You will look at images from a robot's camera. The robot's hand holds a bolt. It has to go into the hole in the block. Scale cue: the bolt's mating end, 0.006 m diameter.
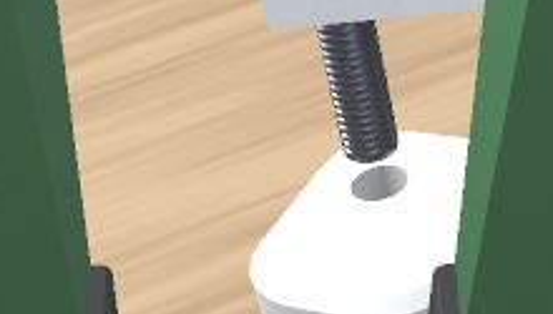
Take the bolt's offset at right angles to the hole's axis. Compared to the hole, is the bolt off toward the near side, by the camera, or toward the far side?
Toward the near side, 7.0 mm.
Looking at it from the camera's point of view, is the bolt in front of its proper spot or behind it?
front
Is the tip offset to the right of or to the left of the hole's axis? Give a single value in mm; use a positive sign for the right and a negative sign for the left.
0.1
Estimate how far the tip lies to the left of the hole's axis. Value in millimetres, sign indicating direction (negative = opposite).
-0.1
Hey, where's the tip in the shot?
(371, 148)
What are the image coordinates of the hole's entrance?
(379, 183)
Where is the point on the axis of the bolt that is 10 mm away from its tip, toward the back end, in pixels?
(354, 64)
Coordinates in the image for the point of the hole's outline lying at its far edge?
(375, 166)
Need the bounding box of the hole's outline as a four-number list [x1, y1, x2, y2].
[350, 165, 408, 201]
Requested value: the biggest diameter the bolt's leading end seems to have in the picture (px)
55
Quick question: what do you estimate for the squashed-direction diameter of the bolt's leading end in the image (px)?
30
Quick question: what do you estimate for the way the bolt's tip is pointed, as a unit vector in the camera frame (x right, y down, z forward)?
[0.20, 0.70, 0.69]
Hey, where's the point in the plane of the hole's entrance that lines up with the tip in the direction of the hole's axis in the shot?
(388, 218)
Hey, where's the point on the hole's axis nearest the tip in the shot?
(362, 113)
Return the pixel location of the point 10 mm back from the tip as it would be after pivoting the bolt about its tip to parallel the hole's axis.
(352, 65)
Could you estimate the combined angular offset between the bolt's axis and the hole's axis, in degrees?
1
